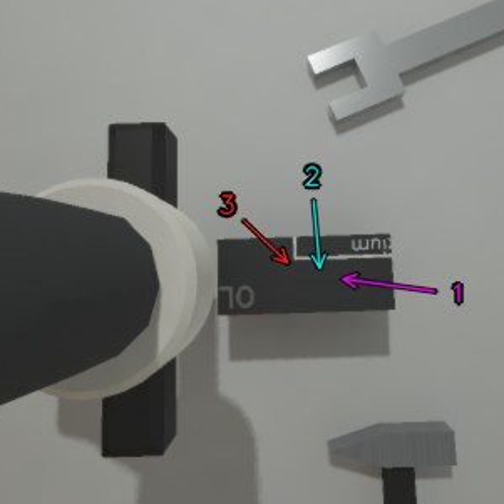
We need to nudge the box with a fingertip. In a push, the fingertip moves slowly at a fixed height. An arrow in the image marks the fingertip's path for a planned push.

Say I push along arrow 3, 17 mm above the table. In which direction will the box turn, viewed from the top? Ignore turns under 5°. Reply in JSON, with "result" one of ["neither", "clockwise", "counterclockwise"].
{"result": "counterclockwise"}
